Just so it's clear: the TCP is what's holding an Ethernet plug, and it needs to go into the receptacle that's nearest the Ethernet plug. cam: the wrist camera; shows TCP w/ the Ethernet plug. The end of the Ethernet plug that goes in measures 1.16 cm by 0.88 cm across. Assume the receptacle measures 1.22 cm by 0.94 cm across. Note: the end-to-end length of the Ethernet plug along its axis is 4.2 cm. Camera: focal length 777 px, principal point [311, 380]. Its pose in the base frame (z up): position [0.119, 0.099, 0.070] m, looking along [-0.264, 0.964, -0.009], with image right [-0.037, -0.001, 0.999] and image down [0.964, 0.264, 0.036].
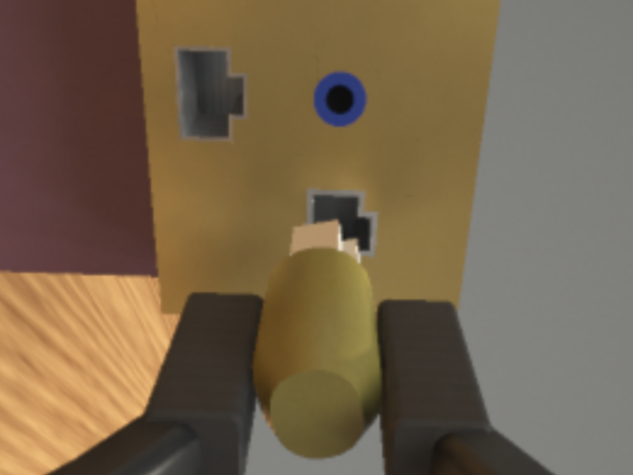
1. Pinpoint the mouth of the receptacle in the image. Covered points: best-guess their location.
[334, 233]
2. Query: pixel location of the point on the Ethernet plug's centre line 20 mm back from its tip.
[320, 319]
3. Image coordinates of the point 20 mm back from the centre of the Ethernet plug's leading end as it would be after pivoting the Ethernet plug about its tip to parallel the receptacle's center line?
[320, 319]
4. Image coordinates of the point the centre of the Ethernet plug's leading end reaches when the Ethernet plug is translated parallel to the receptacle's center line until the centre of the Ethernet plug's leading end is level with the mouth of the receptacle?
[322, 241]
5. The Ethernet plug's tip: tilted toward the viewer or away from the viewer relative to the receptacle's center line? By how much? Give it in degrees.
0 degrees
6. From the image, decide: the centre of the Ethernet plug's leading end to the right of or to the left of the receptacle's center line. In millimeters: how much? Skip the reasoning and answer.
1.7 mm left
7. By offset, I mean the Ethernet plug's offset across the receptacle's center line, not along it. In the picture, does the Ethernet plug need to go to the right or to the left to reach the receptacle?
It needs to go to the right.
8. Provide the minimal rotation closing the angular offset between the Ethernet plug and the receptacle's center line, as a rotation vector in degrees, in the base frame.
[0, 0, 0]
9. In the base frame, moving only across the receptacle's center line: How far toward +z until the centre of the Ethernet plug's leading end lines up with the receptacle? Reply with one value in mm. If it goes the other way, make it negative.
1.7
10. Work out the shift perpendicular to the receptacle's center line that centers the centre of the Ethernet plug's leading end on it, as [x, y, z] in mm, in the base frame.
[-1.0, -1.1, 1.7]
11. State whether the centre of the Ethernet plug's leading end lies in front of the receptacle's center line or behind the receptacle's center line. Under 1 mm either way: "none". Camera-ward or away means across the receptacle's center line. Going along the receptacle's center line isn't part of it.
behind
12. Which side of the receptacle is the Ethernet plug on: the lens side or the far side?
the far side
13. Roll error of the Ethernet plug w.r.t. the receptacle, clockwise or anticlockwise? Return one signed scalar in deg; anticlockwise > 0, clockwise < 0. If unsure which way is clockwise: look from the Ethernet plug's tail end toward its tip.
11
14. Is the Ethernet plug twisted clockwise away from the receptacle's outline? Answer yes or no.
No
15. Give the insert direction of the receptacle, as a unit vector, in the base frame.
[-0.72, 0.69, 0.00]
